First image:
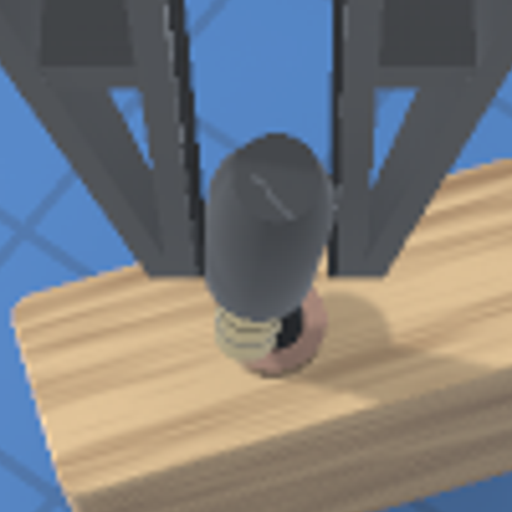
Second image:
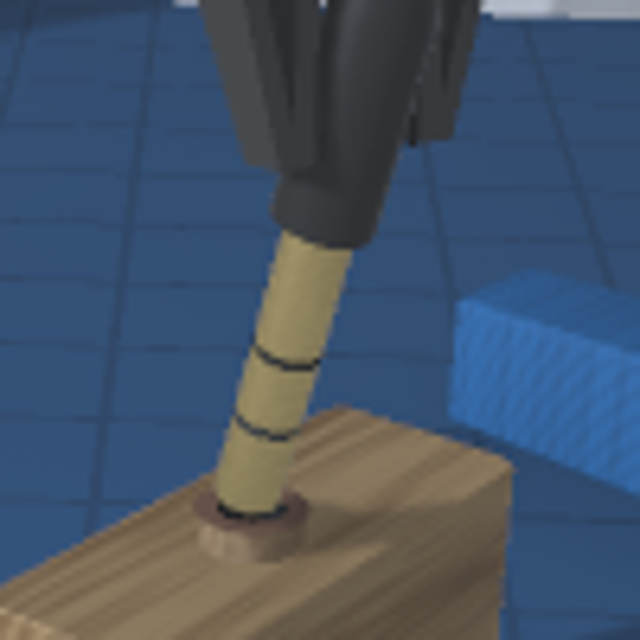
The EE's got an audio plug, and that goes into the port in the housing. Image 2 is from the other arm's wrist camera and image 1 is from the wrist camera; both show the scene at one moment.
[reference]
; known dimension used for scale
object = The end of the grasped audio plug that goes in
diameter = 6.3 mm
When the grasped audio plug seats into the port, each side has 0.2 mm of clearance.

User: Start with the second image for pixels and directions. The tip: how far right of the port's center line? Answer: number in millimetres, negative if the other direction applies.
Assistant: -1
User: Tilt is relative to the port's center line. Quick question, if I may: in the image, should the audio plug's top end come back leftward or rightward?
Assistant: It should come back 11° leftward.
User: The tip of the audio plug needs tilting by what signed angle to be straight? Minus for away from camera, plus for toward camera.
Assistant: +8°
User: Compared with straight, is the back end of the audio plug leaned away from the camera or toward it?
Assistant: Toward the camera
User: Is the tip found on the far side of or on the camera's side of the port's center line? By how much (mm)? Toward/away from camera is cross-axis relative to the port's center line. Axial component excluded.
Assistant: 4 mm to the camera's side
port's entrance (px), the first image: [272, 320]
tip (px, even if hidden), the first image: [245, 332]
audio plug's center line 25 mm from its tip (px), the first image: [256, 278]
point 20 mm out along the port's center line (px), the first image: [268, 231]
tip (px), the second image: [244, 500]
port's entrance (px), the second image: [251, 507]
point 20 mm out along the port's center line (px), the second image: [260, 311]
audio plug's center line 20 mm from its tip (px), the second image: [295, 319]
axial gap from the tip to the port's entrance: 2 mm
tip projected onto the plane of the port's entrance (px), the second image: [243, 524]
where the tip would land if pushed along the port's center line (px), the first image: [245, 342]
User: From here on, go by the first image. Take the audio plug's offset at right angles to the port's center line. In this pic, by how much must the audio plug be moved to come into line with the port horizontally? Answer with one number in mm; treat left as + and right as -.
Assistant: -3 mm
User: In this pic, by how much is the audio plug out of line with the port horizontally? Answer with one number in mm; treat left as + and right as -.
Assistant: +3 mm
